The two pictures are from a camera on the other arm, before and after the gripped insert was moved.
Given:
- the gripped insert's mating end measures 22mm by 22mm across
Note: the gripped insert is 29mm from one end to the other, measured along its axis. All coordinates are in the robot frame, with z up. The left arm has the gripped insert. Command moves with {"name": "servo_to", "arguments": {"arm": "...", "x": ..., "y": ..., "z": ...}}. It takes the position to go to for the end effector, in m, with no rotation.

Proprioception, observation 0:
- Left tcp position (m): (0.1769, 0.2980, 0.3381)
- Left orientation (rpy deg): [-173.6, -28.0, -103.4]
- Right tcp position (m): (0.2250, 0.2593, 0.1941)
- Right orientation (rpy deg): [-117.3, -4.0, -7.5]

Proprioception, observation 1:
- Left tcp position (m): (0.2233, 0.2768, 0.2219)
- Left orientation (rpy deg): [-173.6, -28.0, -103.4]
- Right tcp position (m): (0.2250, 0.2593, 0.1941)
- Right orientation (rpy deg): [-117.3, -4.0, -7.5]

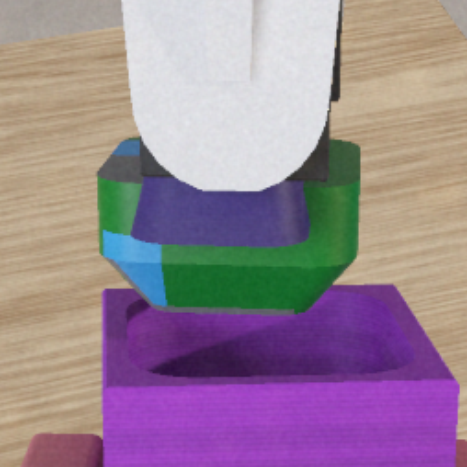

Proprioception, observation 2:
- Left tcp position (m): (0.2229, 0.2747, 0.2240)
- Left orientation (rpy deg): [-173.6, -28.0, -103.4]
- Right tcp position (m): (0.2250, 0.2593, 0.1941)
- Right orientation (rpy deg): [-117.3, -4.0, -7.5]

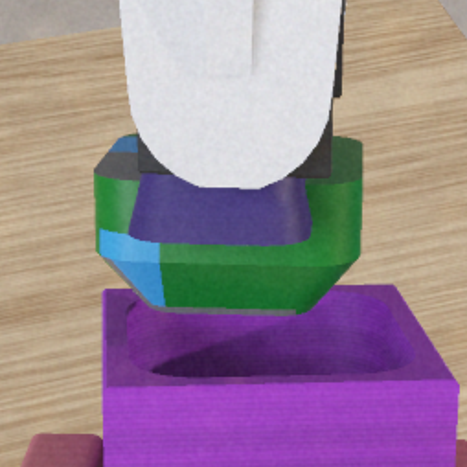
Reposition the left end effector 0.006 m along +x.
{"name": "servo_to", "arguments": {"arm": "left", "x": 0.2289, "y": 0.2747, "z": 0.2240}}
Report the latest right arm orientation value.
[-117.3, -4.0, -7.5]
